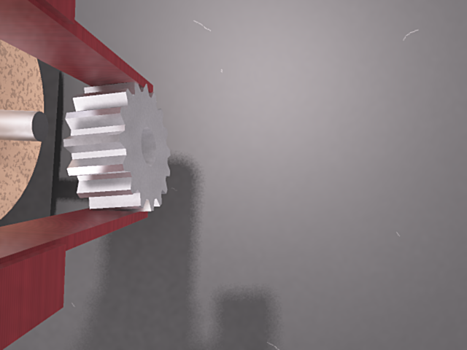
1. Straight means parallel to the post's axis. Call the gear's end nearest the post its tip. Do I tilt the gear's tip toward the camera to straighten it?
Yes.
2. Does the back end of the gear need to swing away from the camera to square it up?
Yes
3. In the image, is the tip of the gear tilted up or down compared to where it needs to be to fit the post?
down
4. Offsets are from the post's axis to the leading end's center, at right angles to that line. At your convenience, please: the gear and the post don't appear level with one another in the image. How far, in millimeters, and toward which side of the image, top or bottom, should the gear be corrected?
Toward the top, 8.1 mm
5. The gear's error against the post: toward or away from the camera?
Toward
